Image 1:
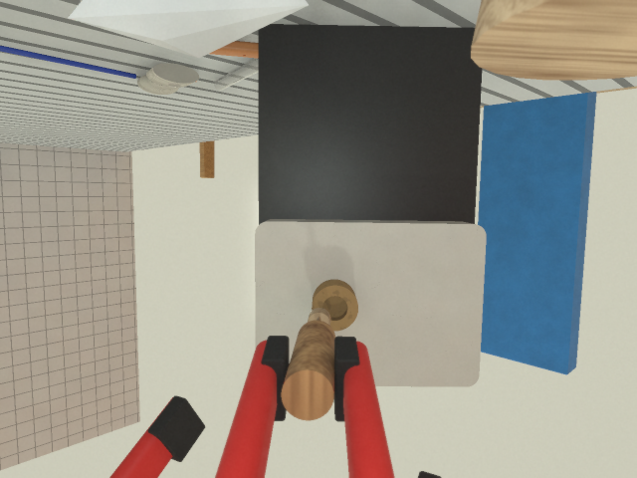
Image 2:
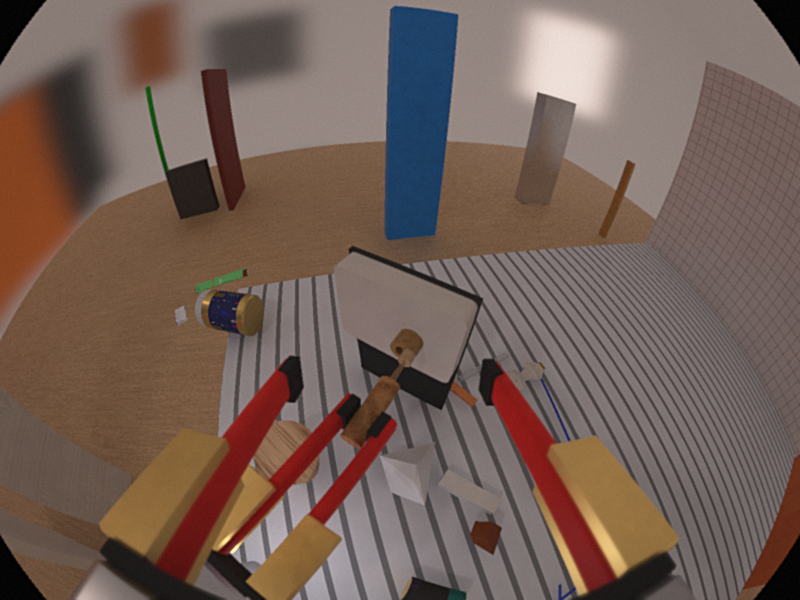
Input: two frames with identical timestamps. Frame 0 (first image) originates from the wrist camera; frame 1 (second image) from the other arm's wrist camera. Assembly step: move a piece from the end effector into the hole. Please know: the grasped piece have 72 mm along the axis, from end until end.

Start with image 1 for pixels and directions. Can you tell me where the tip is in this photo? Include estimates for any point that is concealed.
(319, 318)
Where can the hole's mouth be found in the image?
(335, 308)
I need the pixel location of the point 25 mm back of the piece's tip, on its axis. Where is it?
(316, 337)
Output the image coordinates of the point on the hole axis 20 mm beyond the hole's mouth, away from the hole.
(336, 321)
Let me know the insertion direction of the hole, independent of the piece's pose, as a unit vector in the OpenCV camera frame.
[-0.01, -0.11, 0.99]
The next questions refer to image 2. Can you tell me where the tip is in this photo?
(409, 353)
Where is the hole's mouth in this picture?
(401, 352)
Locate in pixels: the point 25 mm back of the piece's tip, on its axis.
(391, 381)
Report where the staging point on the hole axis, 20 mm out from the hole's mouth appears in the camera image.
(386, 372)
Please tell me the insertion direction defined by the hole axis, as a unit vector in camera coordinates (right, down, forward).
[0.51, -0.59, 0.62]
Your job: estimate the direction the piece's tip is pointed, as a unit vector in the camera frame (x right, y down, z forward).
[0.48, -0.60, 0.64]
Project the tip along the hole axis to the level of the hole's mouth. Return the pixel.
(410, 352)
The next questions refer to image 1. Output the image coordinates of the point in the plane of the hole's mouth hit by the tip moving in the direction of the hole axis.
(319, 317)
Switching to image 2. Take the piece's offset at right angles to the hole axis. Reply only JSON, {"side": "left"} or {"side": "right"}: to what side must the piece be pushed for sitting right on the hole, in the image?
{"side": "left"}
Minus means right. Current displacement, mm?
-5 mm
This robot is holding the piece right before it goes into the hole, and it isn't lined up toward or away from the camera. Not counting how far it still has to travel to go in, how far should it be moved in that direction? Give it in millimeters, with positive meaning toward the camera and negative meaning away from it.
-6 mm
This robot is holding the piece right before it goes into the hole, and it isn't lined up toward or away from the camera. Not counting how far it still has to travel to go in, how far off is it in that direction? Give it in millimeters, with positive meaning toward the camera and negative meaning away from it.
+6 mm
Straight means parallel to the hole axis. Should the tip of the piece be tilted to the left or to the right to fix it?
The tip should be tilted to the right.
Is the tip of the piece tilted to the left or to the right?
The tip is tilted to the left.
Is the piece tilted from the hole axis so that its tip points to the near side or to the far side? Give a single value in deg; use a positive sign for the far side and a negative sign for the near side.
1
